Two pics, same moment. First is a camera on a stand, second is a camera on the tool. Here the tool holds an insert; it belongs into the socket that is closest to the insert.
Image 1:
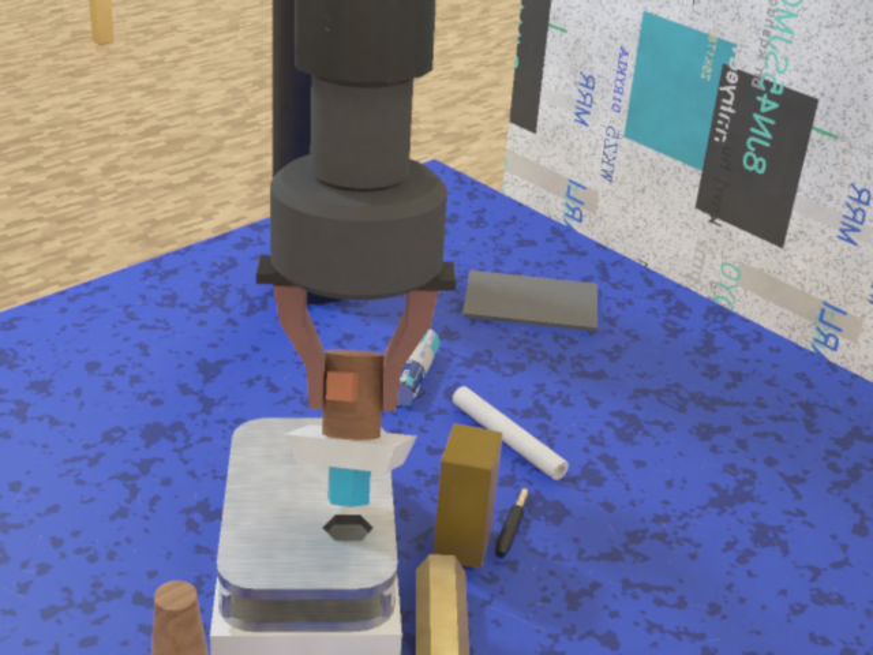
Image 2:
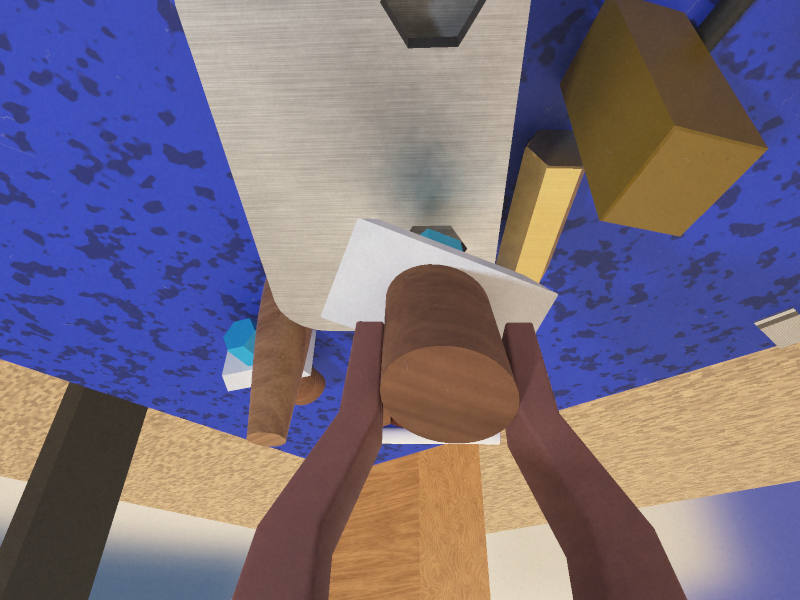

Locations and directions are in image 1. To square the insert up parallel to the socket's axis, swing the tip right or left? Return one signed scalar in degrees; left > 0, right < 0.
-1
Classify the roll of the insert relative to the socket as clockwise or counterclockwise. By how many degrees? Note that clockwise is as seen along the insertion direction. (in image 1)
Clockwise, 24°
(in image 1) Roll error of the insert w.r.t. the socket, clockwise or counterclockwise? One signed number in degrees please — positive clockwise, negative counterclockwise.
24
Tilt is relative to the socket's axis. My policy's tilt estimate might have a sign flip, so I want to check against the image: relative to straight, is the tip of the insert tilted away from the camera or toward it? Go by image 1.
The tip is tilted toward the camera.
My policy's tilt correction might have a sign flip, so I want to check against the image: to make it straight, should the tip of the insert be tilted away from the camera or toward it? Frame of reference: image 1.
The tip should be tilted away from the camera.
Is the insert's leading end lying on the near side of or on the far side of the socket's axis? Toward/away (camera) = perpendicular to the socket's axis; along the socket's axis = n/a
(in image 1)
Far side
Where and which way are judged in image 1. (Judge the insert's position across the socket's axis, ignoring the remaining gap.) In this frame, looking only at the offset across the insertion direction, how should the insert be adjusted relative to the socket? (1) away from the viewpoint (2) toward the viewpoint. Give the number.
2
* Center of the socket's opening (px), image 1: [348, 527]
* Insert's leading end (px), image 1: [348, 502]
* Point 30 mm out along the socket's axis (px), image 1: [349, 477]
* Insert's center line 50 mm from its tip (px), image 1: [352, 402]
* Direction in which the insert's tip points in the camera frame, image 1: [-0.05, 0.99, 0.09]
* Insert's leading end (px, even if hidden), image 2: [432, 259]
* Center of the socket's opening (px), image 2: [431, 249]
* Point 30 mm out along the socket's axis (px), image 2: [433, 315]
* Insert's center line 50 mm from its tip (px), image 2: [442, 336]
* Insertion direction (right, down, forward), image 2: [0.01, -0.75, 0.66]
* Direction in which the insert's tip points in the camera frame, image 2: [0.00, -0.45, 0.89]
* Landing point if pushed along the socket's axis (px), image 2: [431, 236]
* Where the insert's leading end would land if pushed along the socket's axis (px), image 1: [347, 520]
